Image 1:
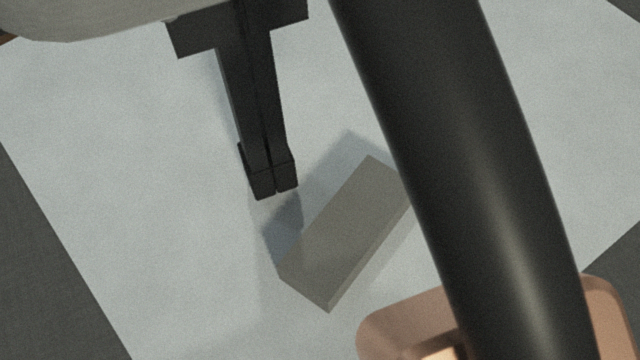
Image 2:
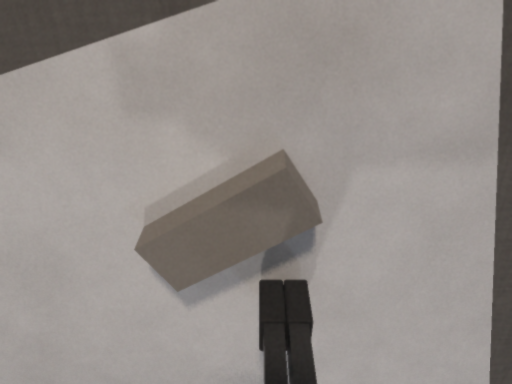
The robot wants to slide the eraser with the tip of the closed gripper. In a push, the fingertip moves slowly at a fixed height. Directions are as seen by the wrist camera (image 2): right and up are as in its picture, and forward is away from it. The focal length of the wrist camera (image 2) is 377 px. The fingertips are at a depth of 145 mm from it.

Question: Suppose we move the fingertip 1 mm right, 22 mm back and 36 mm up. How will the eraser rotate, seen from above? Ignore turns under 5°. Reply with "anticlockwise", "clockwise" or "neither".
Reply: anticlockwise

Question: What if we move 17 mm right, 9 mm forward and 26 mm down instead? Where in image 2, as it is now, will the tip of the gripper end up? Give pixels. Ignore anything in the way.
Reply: (323, 351)

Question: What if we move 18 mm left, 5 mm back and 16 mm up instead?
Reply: (234, 254)
